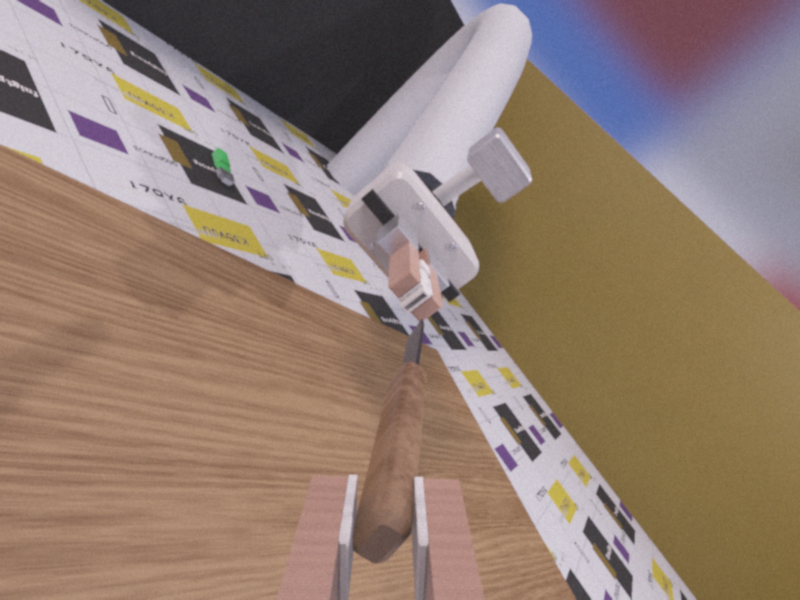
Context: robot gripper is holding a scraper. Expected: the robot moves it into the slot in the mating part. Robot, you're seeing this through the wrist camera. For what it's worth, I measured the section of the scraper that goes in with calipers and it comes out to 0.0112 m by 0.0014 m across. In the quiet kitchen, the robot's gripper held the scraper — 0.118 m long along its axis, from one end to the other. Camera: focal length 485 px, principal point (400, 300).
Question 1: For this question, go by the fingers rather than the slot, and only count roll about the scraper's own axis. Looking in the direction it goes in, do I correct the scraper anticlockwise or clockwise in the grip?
anticlockwise
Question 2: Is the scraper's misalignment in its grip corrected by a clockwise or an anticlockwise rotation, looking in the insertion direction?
Anticlockwise
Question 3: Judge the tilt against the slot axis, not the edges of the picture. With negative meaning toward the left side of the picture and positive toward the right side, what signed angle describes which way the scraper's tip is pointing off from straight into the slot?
+5°
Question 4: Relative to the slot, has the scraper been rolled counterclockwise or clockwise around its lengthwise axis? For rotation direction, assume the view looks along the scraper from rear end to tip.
counterclockwise
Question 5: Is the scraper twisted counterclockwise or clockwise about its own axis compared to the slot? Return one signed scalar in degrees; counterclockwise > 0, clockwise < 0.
17
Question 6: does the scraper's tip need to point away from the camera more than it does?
no
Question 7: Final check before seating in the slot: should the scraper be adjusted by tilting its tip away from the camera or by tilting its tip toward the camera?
It should be adjusted by tilting its tip 5° toward the camera.
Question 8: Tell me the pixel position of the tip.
(416, 326)
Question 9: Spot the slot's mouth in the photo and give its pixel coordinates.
(415, 301)
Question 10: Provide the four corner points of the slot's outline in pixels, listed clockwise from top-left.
(403, 307), (423, 292), (426, 296), (406, 310)
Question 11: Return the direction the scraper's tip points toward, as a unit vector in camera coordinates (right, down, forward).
[0.10, -0.32, 0.94]
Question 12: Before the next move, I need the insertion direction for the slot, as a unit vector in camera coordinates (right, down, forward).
[0.00, -0.39, 0.92]
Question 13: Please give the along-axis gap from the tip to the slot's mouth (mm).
26.5
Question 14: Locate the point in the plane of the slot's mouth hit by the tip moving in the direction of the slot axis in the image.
(415, 302)
